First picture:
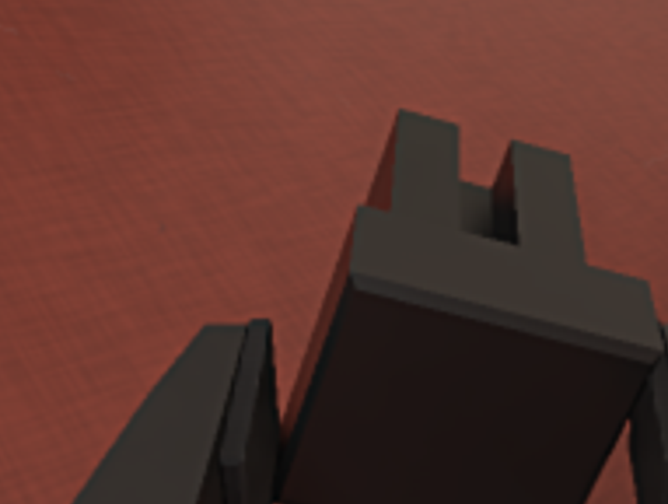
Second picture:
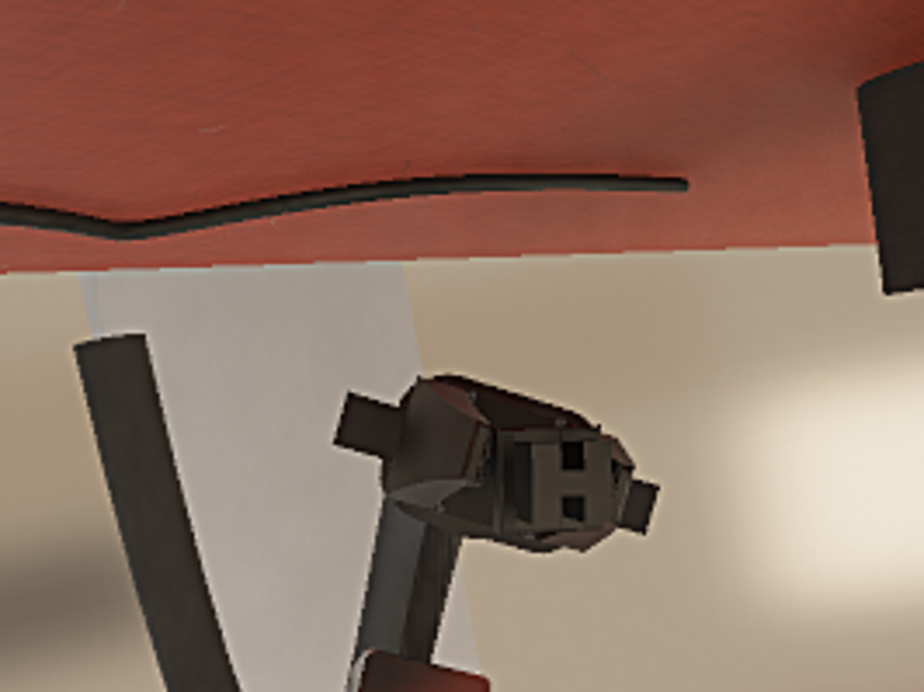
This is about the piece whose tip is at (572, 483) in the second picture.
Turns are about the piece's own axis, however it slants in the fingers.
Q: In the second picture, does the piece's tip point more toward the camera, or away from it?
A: toward

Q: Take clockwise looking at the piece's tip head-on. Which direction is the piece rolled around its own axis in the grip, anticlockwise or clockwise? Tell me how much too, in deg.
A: 18 degrees anticlockwise

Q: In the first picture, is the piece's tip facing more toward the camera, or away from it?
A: away
